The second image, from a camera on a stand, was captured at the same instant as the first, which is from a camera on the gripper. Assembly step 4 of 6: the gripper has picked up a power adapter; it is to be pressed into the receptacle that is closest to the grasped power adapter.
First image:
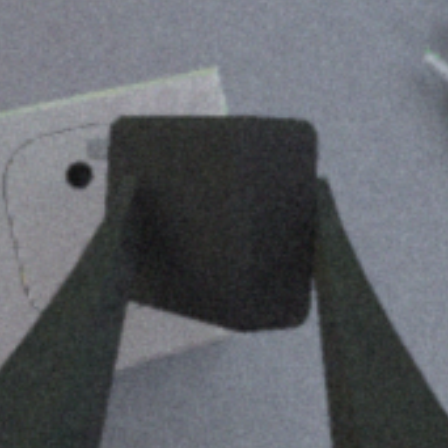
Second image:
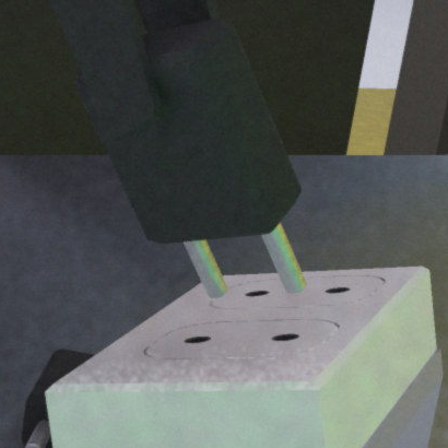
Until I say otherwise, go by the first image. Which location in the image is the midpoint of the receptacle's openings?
(90, 222)

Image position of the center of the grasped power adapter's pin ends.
(91, 198)

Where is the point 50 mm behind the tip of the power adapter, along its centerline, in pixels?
(253, 220)

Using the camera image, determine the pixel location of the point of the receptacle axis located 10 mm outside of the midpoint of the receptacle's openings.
(97, 222)

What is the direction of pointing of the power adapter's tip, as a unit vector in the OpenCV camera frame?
[-0.61, 0.02, 0.79]

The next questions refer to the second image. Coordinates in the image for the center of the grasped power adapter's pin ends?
(257, 291)

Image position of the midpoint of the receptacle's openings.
(240, 338)

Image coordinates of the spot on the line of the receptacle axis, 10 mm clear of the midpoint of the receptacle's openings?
(235, 291)

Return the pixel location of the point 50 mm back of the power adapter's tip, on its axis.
(162, 78)

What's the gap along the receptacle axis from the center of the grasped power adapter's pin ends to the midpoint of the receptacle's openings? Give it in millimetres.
9.8 mm

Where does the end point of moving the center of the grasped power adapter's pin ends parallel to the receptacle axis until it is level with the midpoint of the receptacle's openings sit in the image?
(262, 338)

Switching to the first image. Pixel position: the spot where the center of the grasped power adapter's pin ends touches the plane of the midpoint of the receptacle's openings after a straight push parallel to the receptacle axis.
(85, 199)

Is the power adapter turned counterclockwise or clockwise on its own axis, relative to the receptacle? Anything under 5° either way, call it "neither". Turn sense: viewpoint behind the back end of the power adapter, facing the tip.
clockwise

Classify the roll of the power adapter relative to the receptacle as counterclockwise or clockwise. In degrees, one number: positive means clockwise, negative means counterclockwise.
14

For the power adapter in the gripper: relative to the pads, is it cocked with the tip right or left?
left

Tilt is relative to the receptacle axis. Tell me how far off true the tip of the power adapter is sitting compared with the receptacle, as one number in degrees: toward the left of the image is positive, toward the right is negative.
21°

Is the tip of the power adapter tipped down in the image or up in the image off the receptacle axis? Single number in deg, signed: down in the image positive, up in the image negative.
-5

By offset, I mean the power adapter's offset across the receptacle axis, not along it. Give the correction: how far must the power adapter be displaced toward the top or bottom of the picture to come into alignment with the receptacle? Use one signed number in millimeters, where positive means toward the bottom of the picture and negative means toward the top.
+4.5 mm

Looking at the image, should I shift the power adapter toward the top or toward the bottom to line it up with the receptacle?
Shift it toward the bottom of the image.
